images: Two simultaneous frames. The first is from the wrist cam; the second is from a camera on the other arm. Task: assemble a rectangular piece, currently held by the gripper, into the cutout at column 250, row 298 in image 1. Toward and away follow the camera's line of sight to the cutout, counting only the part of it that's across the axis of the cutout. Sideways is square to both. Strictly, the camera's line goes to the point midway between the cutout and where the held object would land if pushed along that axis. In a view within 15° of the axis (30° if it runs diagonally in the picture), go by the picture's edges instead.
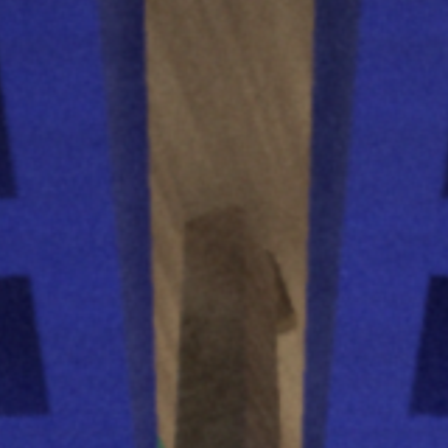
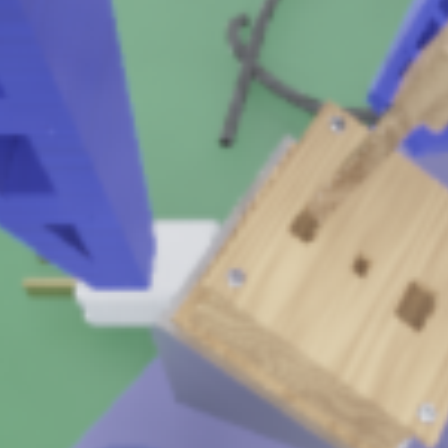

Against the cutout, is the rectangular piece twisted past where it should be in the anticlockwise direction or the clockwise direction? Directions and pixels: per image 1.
anticlockwise

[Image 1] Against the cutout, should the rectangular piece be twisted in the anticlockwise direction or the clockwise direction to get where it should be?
clockwise

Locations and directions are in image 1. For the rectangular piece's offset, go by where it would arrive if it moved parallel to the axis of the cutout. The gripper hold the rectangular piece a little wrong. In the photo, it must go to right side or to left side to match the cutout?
Right side

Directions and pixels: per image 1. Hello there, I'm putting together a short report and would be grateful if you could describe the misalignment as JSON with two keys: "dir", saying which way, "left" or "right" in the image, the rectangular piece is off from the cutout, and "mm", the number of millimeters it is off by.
{"dir": "left", "mm": 1.7}

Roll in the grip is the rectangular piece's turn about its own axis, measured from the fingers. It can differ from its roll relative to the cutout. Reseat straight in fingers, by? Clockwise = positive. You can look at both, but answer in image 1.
+21.2°

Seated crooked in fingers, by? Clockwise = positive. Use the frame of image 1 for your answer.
-21.2°

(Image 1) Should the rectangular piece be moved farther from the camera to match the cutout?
Yes
